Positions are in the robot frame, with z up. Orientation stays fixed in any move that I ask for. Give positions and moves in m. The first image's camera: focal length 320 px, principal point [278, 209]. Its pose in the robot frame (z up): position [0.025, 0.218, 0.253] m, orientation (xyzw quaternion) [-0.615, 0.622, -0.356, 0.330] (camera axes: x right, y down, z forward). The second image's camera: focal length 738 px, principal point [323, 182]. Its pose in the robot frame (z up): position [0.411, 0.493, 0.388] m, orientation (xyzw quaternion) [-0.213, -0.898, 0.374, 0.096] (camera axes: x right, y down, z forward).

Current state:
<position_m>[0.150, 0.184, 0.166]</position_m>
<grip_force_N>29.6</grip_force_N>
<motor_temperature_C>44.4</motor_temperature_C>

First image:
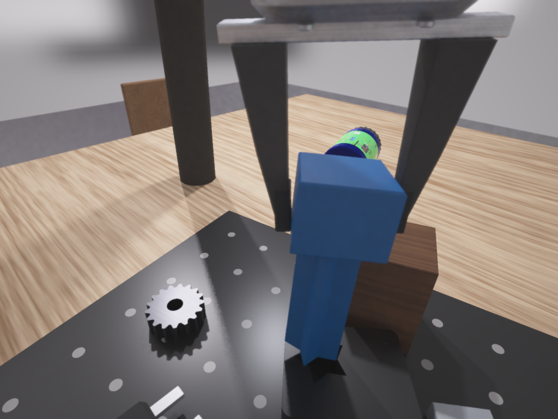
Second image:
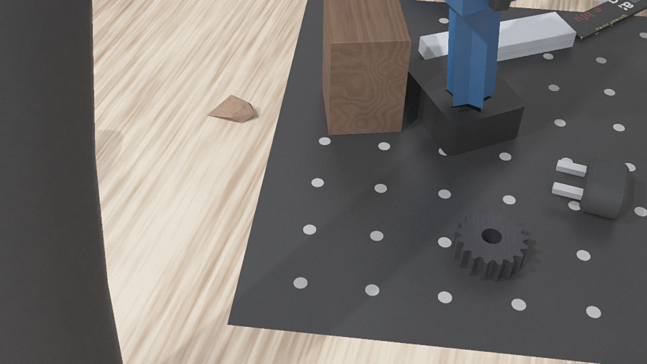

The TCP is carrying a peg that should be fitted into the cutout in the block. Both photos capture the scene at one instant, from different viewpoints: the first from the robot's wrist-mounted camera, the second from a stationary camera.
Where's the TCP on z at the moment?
0.166

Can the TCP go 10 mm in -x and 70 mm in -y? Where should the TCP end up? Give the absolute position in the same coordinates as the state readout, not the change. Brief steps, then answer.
Now at [0.150, 0.184, 0.166]
Move by [-0.010, -0.070, 0.000]
x: 0.150 - 0.010 = 0.140
y: 0.184 - 0.070 = 0.114
z: 0.166 + 0.000 = 0.166
Answer: [0.140, 0.114, 0.166]
